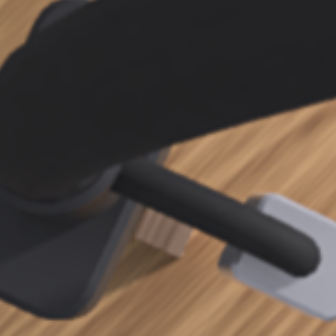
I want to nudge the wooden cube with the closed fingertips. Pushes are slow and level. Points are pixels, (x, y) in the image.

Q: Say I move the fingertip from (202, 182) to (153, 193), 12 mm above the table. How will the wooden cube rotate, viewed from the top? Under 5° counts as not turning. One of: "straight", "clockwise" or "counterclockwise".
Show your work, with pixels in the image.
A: In the image, it goes mostly left.
The center of mass is at (167, 224).
The push's line passes above the center of mass.
Pushing left, above the center of mass, turns it counterclockwise.
Answer: counterclockwise
